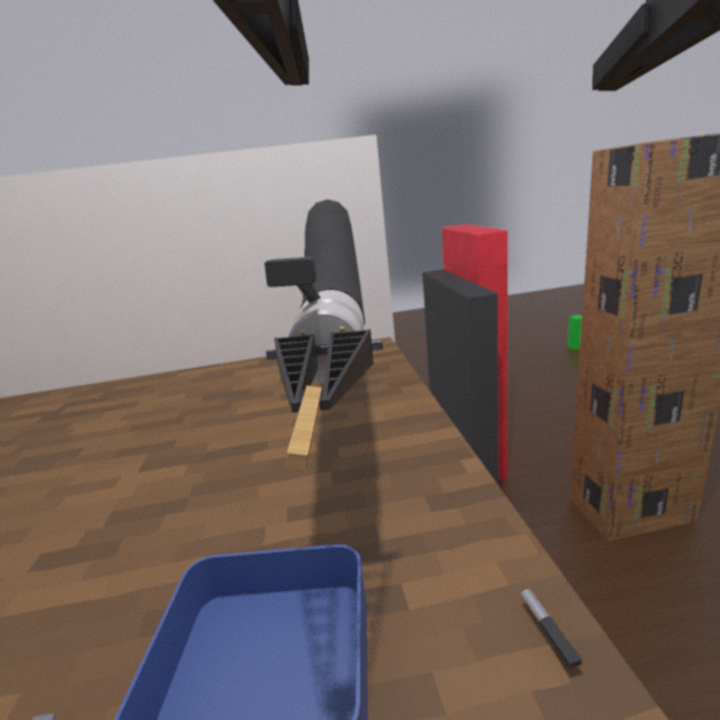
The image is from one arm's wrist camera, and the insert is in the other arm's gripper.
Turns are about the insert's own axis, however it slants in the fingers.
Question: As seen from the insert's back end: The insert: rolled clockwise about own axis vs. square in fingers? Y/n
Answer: no

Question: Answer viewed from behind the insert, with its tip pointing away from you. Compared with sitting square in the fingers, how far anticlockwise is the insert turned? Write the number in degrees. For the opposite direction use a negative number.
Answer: +13
